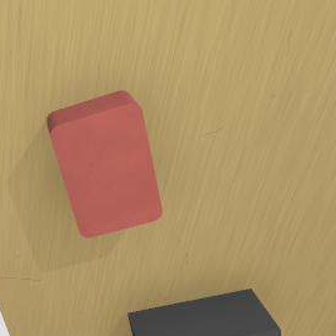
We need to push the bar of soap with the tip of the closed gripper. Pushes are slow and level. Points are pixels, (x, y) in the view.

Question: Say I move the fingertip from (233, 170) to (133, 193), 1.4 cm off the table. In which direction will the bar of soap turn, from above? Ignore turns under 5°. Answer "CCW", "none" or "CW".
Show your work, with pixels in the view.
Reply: In the view, it goes mostly left.
The center of mass is at (104, 166).
The push's line passes below the center of mass.
Pushing left, below the center of mass, turns it clockwise.
Answer: CW
